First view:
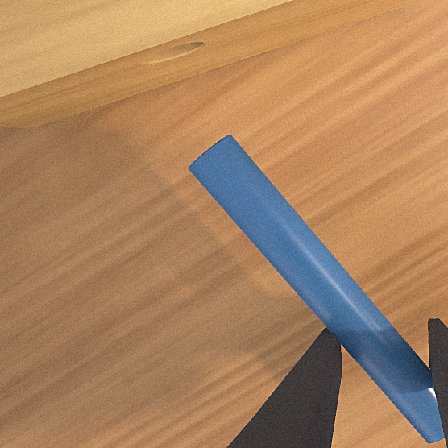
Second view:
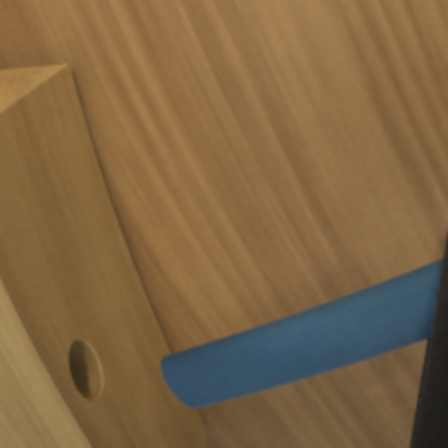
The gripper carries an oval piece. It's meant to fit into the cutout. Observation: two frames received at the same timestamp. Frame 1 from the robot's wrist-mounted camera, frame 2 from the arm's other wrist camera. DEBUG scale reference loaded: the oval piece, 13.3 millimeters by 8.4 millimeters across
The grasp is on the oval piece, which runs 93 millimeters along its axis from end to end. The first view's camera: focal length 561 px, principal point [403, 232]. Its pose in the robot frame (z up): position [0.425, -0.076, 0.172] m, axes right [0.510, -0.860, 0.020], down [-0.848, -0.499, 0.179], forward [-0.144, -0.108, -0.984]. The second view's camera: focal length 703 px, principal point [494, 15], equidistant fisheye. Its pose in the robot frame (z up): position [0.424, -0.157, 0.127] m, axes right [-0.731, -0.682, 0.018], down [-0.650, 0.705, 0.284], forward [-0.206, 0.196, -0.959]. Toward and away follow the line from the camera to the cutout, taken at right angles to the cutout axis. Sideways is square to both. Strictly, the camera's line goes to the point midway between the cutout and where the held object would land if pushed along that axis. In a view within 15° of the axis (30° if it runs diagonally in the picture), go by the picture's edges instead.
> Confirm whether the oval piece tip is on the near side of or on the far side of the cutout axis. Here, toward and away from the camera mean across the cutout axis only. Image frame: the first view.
near side
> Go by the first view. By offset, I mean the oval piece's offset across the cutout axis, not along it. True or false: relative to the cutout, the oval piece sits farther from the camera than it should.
False
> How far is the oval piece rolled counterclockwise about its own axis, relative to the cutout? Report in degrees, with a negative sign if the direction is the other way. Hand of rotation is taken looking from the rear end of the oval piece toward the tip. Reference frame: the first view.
-1.5
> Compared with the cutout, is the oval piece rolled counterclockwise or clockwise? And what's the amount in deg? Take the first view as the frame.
clockwise, 1.5 degrees
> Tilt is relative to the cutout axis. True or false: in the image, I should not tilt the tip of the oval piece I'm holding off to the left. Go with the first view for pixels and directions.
True
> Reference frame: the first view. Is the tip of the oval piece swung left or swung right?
It's swung left.
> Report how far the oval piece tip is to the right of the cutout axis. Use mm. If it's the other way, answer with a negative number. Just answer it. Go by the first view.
-0.1
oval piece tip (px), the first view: [209, 151]
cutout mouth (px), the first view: [172, 53]
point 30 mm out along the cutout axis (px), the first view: [219, 176]
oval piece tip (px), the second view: [180, 382]
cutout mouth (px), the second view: [86, 370]
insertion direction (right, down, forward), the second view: [-1.00, 0.09, 0.01]
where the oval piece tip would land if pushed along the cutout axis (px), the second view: [84, 372]
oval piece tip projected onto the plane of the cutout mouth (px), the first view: [172, 52]
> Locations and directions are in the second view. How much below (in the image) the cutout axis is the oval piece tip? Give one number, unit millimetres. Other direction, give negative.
+0.5
